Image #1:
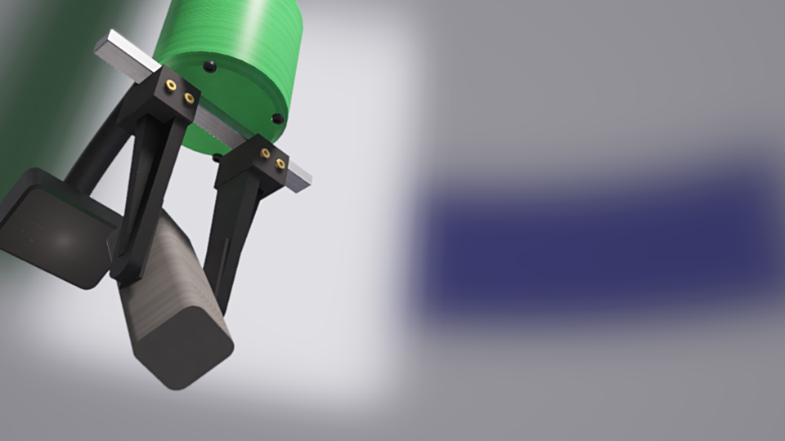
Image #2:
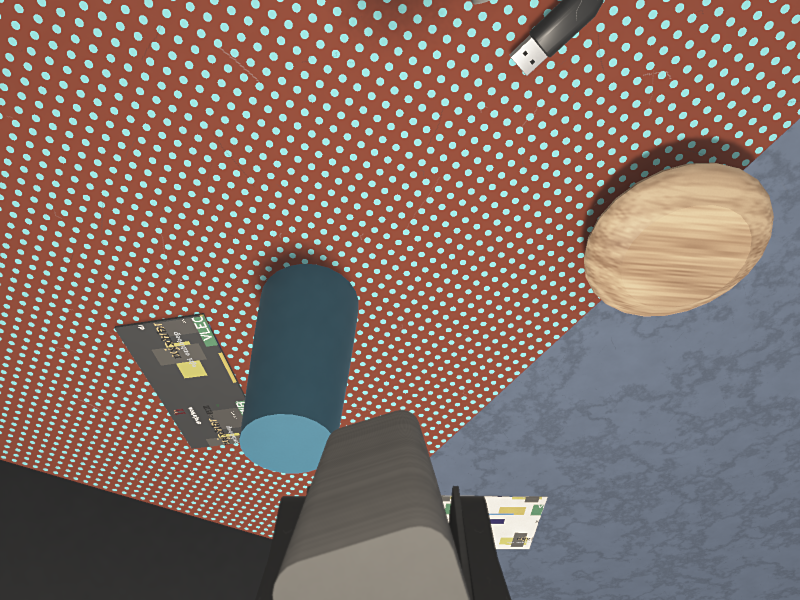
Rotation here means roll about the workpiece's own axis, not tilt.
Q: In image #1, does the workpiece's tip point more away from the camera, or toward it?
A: toward
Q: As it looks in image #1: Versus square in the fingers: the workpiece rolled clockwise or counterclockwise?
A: clockwise
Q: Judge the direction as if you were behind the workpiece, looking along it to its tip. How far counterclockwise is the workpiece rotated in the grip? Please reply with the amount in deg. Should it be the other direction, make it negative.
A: 17
